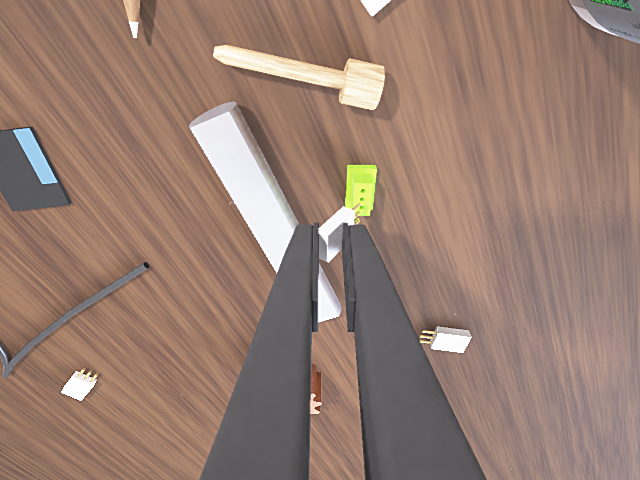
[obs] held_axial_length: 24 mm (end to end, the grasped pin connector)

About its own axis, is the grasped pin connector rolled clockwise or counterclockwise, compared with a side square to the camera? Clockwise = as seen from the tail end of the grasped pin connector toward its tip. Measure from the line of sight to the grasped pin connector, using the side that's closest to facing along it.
counterclockwise
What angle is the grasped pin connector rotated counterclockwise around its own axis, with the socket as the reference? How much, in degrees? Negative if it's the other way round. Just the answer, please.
1
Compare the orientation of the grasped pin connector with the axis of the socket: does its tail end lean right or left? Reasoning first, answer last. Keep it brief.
Tip at [359, 211]
20 mm back along its center line: [328, 240]
If it were straight, that would be at [363, 243]
The difference has a component of 34.3 px left
At about 3.02 px/mm, that's 34.3 / 3.02 = 11.4 mm
Its tail end leans asin(11.4 / 20) = 35° that way, so its tip points right
So: left
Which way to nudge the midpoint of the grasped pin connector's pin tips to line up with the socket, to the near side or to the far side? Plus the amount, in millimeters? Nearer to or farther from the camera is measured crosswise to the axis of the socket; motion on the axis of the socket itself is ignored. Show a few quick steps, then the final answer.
Tip at [359, 211], socket at [362, 199]
Gap along the axis ≈ 4.8 mm
Pushed straight in, it lands at [358, 205]
Its miss has a component of 4.8 px to the far side
Scale that way ≈ 2.32 px/mm
Offset = 4.8 / 2.32 = 2.1 mm
So: 2.1 mm to the near side
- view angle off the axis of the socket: 30°
